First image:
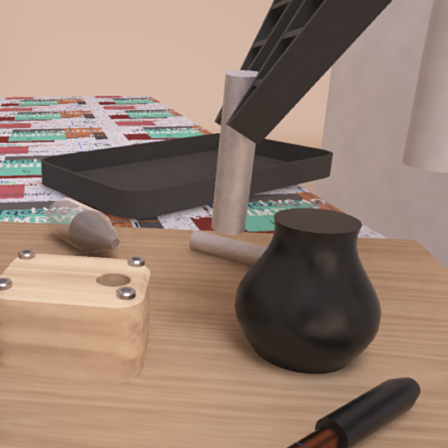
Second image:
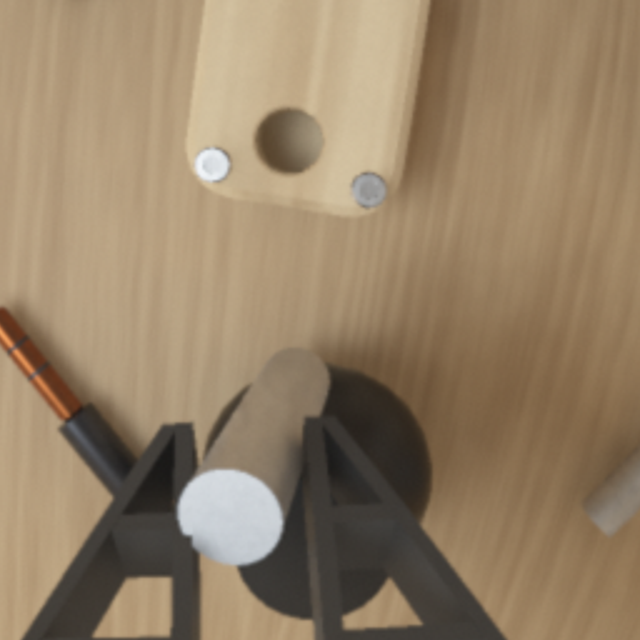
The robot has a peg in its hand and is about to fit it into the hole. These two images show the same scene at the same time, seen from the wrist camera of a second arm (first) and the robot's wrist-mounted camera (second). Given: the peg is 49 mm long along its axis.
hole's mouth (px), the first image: (113,278)
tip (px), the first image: (228,227)
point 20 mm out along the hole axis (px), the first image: (113,222)
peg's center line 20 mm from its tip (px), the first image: (234,169)
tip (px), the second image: (295,380)
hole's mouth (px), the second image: (289,141)
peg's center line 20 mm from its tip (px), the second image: (275,422)
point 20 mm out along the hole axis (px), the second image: (284,139)
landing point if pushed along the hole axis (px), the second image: (298,352)
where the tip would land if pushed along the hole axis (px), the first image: (224,277)
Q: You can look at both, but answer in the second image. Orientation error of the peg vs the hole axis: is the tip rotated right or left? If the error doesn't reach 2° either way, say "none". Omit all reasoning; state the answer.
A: right
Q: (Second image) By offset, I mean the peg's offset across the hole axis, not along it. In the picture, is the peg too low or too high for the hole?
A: It's too low in the picture.
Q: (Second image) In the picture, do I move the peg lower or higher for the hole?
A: Move it higher in the picture.
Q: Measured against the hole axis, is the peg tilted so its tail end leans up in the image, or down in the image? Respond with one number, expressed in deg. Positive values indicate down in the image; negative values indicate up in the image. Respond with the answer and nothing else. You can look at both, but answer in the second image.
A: 0
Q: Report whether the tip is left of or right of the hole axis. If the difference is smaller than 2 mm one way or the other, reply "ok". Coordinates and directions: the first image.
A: right
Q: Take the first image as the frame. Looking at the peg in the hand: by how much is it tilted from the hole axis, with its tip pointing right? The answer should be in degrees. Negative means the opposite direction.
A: -1
